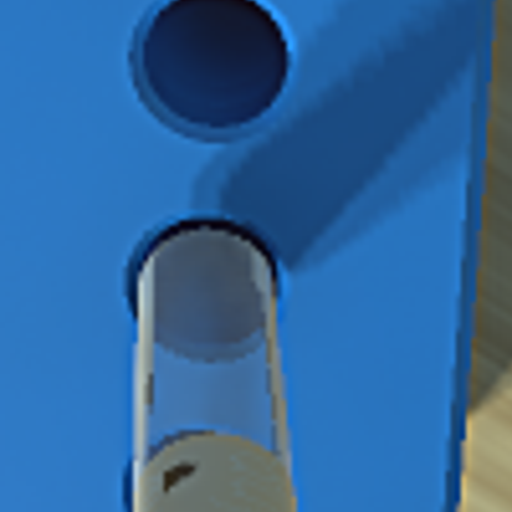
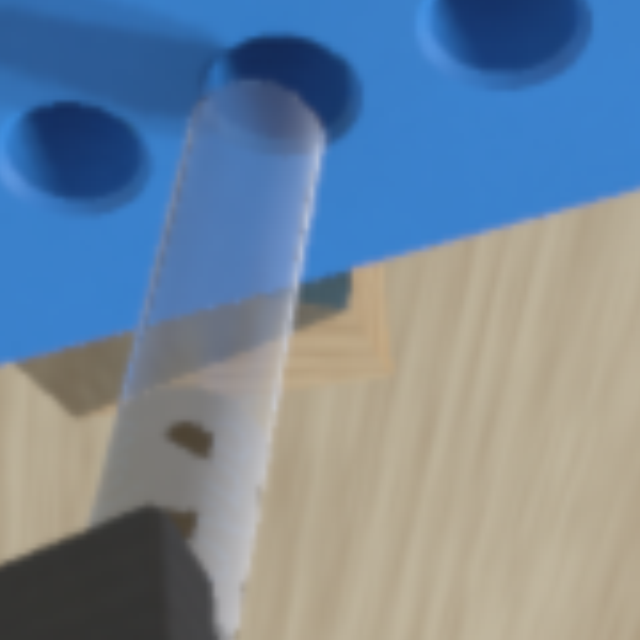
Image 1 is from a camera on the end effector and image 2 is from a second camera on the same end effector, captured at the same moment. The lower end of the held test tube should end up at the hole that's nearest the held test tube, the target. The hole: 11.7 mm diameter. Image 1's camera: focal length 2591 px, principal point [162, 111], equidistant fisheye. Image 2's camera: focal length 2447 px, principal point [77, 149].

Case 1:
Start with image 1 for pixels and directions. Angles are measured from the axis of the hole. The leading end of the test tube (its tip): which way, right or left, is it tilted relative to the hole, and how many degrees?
Left, 8°

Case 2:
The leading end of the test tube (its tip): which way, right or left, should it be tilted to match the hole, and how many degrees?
Right, 8°

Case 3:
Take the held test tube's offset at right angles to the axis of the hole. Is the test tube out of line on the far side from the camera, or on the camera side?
On the camera side, 2 mm.

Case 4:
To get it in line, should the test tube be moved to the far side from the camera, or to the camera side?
To the far side from the camera, 2 mm.

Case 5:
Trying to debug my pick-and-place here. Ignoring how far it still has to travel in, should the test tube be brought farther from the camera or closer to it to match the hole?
Farther

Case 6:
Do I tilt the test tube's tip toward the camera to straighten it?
Yes.
